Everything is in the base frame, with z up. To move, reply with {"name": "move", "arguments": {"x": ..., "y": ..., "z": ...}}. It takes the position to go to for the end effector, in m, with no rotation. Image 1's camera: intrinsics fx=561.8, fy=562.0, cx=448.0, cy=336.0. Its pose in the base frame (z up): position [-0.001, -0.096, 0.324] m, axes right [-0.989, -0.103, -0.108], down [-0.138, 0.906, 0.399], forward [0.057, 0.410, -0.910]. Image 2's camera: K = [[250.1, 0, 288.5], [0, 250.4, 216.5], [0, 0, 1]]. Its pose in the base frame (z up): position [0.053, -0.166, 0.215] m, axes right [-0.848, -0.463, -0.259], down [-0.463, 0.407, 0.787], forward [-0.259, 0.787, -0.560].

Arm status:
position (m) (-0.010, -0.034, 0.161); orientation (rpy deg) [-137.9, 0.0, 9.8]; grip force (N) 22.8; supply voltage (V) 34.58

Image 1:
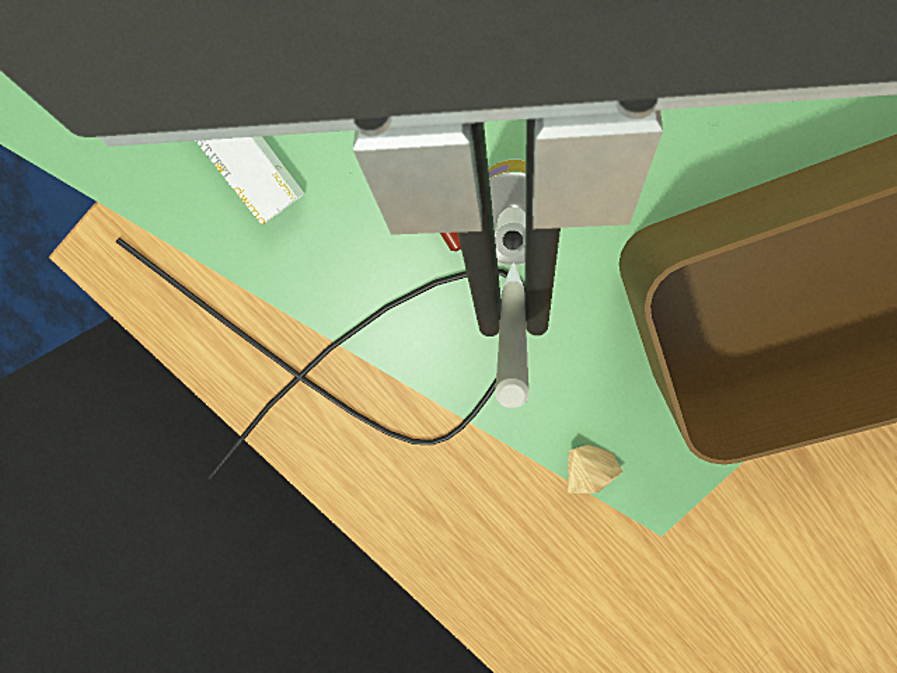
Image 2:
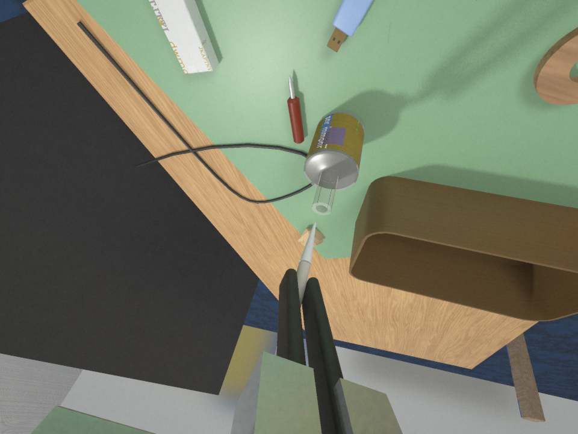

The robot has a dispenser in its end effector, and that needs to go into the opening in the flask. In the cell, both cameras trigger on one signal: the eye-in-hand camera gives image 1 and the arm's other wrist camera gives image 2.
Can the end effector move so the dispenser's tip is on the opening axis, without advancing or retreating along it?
{"name": "move", "arguments": {"x": -0.009, "y": -0.041, "z": 0.161}}
